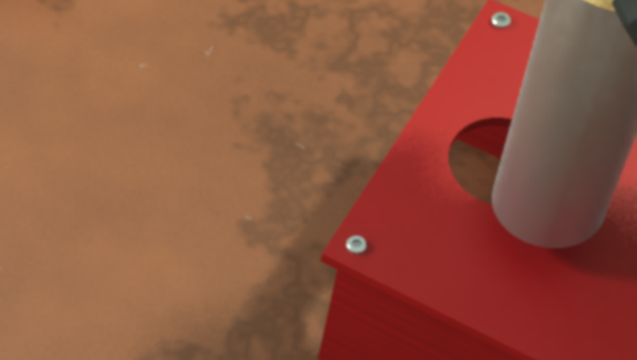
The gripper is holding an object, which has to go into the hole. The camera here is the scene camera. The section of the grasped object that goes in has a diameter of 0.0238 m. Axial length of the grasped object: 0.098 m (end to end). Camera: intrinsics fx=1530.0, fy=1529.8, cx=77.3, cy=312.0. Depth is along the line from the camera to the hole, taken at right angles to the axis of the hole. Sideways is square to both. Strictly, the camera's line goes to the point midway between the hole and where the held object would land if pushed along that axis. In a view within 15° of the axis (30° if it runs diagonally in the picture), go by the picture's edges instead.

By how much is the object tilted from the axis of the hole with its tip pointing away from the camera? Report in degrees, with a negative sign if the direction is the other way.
-1

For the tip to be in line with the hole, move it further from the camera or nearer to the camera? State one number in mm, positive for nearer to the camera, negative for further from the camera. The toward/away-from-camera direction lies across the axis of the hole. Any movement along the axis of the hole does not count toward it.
-12.3

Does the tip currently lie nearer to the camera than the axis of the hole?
Yes

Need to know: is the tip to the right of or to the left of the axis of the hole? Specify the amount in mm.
12.0 mm right

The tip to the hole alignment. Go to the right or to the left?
Left

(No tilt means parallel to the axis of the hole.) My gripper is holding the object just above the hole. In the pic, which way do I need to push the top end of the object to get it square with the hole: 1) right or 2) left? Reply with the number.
1

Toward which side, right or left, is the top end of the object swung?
left
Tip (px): [548, 202]
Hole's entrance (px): [503, 161]
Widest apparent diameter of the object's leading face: 115 px
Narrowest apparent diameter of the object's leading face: 87 px
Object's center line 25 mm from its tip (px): [572, 128]
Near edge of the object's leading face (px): [532, 244]
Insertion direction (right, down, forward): [0.03, 0.50, 0.86]
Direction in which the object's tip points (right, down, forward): [0.06, 0.53, 0.84]
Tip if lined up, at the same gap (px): [510, 141]
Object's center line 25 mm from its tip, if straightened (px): [577, 132]
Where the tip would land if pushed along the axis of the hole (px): [540, 221]
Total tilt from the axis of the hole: 3°
